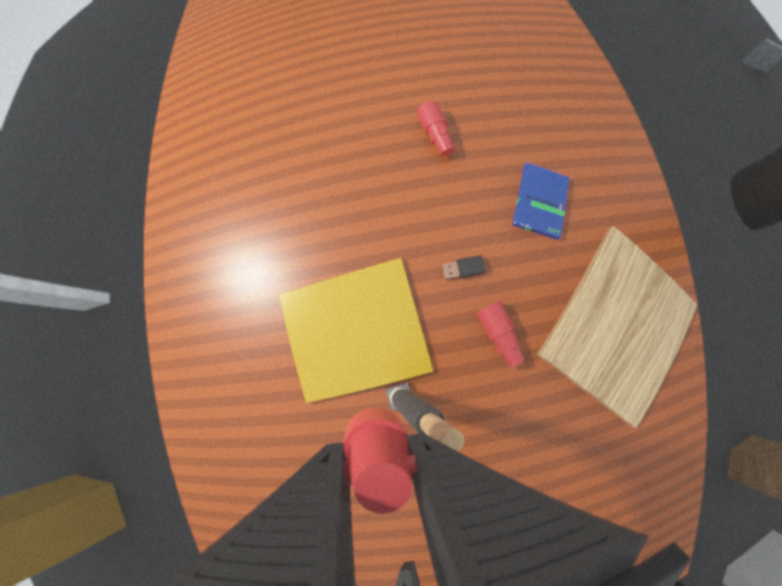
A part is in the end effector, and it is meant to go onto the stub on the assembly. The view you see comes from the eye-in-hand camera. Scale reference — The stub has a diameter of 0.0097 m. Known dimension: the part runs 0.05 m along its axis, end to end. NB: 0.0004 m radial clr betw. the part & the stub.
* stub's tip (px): (452, 442)
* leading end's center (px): (375, 435)
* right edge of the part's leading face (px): (404, 435)
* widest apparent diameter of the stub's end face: 22 px
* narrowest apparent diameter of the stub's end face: 20 px
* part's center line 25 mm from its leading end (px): (378, 456)
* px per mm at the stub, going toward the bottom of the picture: 2.5
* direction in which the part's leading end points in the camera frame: [-0.08, 0.17, 0.98]
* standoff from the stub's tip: 2.3 mm
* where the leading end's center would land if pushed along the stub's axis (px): (375, 434)
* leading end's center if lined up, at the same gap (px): (454, 443)
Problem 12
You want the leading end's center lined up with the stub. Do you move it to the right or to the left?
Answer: right
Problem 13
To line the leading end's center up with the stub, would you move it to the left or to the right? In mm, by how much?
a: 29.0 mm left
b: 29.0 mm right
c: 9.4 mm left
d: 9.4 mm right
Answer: b
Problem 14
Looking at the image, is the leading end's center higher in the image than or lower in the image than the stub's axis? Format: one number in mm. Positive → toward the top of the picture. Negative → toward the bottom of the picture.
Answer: 4.5
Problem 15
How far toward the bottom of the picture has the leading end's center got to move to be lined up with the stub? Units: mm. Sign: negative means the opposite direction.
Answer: 4.5
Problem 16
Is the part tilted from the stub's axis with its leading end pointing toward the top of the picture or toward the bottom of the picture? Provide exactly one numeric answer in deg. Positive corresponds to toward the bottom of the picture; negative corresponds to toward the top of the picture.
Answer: 0
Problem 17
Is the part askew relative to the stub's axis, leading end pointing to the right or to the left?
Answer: right
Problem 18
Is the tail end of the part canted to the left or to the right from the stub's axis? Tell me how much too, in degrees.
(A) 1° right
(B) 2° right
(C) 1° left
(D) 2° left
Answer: D
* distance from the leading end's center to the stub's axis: 29.3 mm
